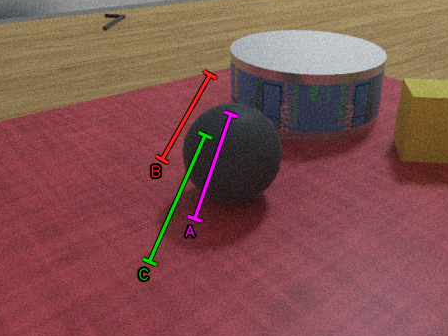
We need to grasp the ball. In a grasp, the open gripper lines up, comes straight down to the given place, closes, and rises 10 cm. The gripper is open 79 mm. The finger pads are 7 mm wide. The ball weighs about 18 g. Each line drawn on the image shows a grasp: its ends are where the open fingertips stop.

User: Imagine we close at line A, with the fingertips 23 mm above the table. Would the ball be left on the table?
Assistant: No
